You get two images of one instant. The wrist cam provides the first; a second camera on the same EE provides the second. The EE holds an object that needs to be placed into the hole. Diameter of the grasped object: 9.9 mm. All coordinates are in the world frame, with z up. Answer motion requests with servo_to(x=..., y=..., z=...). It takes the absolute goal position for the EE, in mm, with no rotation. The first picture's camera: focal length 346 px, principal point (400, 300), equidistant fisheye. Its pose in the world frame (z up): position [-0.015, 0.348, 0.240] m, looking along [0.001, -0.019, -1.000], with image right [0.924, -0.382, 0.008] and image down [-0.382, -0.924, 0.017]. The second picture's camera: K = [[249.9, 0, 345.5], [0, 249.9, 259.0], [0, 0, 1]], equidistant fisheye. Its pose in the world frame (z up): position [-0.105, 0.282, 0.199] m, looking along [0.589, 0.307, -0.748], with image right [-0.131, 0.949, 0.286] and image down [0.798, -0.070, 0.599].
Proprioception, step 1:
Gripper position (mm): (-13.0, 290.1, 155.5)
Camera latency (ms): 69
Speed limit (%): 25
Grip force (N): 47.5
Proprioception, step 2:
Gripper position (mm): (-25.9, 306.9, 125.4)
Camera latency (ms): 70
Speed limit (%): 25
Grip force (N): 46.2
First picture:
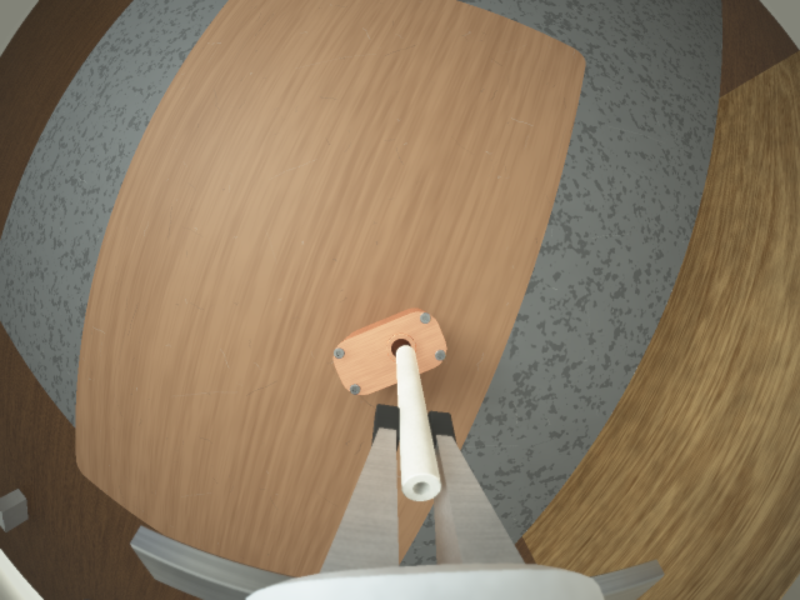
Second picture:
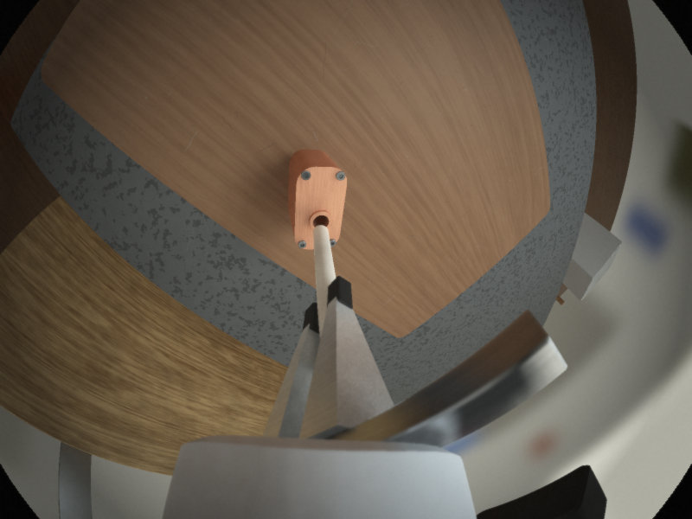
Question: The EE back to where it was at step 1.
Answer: servo_to(x=-13.0, y=290.1, z=155.5)
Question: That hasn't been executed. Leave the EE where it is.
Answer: servo_to(x=-25.9, y=306.9, z=125.4)
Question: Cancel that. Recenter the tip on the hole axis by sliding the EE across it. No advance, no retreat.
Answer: servo_to(x=-27.4, y=309.2, z=125.4)
